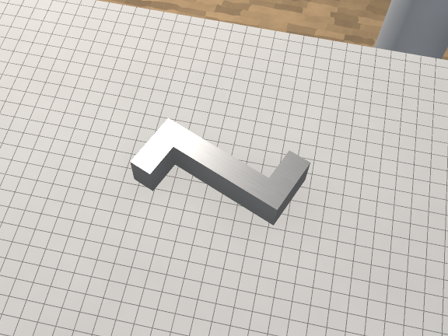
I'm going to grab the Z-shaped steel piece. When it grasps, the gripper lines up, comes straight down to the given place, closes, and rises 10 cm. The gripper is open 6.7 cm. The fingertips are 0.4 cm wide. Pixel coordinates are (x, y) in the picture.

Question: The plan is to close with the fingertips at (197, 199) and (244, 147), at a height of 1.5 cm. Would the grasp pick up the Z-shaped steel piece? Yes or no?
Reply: Yes
